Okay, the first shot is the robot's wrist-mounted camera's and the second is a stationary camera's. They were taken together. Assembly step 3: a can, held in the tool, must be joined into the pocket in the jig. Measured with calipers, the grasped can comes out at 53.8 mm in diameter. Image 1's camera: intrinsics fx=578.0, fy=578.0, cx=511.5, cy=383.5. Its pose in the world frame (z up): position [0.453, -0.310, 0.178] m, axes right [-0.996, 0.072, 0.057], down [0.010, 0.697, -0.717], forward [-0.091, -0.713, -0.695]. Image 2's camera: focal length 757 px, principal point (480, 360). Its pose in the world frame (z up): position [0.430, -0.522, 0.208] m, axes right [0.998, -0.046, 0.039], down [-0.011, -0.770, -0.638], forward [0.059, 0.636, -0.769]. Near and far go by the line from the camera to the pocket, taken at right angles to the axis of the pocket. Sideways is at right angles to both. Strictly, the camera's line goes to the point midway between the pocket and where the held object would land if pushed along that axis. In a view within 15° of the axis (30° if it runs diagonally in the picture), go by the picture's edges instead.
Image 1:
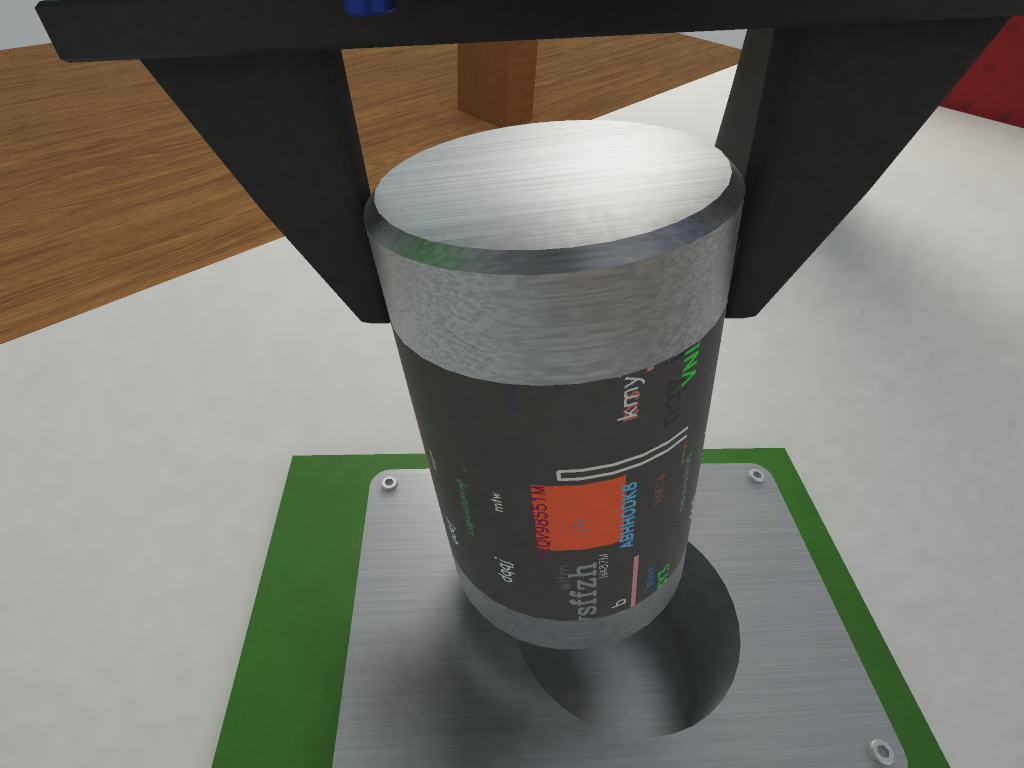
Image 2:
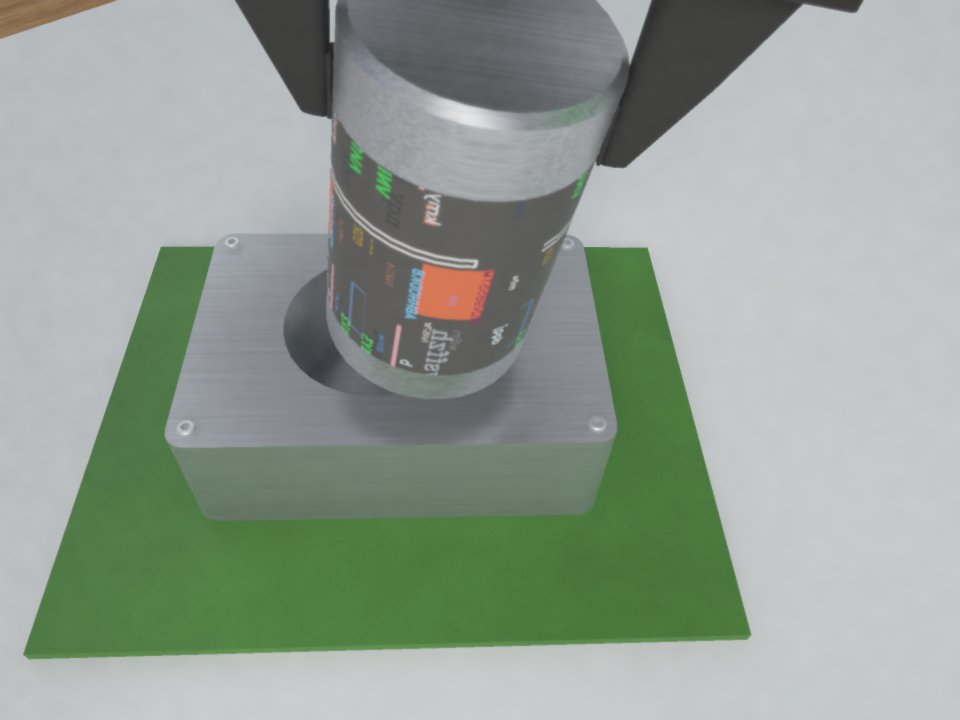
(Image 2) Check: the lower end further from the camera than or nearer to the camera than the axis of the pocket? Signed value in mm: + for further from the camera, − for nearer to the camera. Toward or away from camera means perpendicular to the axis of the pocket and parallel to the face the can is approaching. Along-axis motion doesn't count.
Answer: -11.8

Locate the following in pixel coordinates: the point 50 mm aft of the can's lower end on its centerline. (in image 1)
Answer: (558, 380)

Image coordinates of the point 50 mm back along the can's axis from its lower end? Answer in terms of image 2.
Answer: (454, 182)

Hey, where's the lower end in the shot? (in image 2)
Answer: (426, 318)

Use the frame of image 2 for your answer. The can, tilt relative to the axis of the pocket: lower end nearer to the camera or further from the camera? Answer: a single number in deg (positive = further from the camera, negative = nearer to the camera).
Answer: 6.2

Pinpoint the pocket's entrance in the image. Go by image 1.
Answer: (624, 608)

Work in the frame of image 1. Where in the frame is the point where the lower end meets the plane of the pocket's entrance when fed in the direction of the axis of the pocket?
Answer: (561, 569)

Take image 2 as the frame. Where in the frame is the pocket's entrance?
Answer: (379, 320)

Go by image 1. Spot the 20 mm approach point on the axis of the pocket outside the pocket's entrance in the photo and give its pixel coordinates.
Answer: (641, 567)

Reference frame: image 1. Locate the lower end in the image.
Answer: (567, 542)

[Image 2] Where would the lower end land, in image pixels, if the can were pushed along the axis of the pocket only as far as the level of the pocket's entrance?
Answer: (427, 348)

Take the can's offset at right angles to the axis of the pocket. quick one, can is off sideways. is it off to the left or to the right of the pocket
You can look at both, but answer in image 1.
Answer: to the left

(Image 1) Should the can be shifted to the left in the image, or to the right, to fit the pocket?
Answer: It should be shifted to the right.
